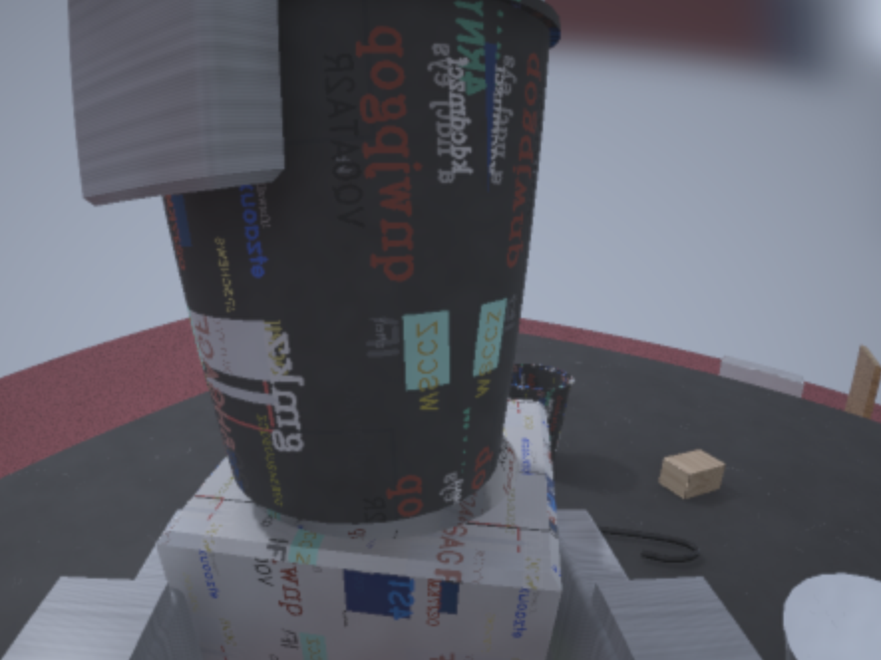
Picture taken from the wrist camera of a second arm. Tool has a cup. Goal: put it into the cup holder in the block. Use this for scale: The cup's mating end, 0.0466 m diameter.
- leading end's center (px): (364, 450)
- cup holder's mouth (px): (378, 455)
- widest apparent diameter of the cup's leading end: 266 px
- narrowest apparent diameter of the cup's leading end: 122 px
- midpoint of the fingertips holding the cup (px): (353, 172)
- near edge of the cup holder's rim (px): (383, 539)
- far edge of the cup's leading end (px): (364, 400)
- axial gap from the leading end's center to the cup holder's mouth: 5.2 mm
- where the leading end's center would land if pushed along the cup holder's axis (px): (365, 475)
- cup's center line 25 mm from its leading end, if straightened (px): (359, 310)
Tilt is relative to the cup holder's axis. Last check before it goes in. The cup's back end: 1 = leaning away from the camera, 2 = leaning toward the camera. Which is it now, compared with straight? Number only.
1
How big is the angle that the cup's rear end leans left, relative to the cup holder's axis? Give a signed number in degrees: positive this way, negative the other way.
+1.0
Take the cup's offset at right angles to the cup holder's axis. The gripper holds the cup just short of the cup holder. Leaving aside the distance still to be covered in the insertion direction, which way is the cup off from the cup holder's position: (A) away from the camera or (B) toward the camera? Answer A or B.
B
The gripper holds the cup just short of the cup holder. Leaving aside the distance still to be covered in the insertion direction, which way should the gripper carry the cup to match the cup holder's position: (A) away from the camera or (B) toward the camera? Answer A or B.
A
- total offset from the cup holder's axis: 7.8 mm
